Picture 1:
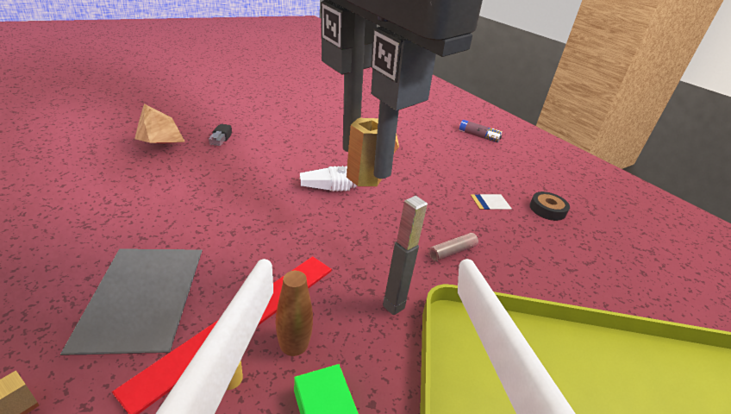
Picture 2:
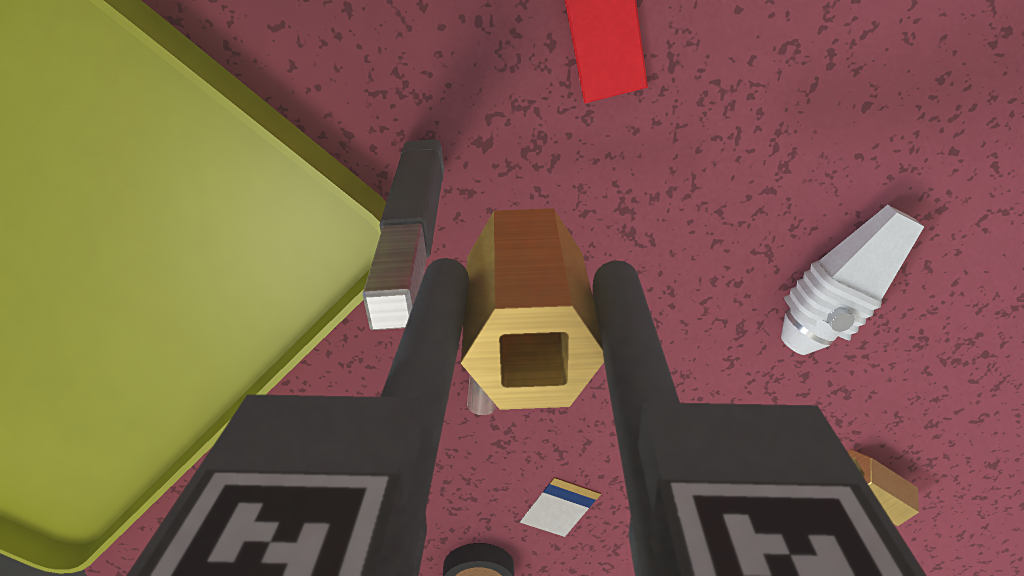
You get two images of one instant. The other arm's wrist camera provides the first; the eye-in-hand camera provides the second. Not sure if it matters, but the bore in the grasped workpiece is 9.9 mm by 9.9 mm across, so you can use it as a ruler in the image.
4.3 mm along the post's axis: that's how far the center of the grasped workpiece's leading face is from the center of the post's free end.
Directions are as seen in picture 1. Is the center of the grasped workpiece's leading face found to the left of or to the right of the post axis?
left
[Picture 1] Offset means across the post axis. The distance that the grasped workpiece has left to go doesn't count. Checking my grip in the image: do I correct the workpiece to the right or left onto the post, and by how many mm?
Right, 30 mm
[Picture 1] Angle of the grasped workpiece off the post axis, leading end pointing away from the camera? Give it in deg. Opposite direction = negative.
0
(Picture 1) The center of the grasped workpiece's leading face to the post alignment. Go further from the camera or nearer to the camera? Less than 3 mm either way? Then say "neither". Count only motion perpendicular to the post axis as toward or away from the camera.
nearer
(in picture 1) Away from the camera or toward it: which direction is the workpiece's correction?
Toward the camera.
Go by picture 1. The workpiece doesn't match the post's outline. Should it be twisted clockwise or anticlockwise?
anticlockwise
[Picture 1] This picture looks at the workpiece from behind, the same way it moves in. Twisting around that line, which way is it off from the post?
Clockwise.
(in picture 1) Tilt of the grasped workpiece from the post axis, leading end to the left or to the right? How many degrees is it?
0°
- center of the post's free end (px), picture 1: (416, 201)
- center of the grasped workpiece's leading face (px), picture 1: (364, 177)
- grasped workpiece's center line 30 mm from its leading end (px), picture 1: (370, 128)
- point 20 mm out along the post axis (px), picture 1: (422, 169)
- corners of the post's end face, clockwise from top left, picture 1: (405, 199), (415, 195), (426, 202), (416, 206)
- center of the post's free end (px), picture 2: (388, 312)
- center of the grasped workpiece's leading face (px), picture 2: (524, 254)
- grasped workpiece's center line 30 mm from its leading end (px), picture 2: (533, 353)
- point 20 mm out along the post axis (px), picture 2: (374, 375)
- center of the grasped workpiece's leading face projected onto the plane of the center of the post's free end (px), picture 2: (523, 243)
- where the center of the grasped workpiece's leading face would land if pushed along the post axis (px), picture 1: (363, 184)
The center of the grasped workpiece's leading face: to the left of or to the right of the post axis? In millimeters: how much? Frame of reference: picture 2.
right, 25 mm
